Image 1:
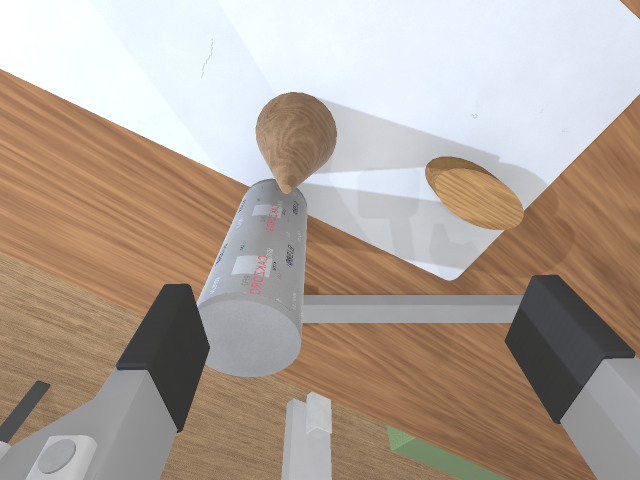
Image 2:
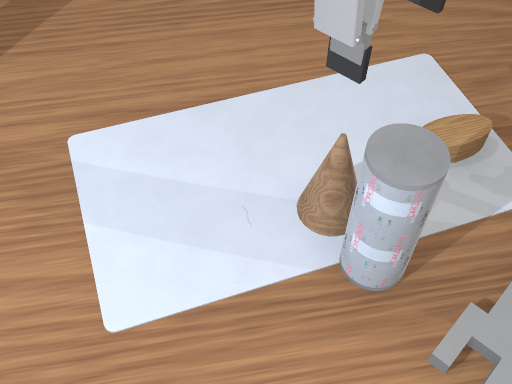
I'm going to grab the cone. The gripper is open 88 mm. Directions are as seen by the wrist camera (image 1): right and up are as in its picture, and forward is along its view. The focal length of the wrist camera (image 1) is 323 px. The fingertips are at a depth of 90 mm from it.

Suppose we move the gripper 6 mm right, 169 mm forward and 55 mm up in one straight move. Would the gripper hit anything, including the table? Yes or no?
Yes

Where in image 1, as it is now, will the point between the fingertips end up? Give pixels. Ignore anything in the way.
(340, 197)

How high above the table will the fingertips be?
-1 mm

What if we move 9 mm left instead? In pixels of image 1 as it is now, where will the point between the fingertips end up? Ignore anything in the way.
(327, 314)

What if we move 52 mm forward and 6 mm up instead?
(344, 273)
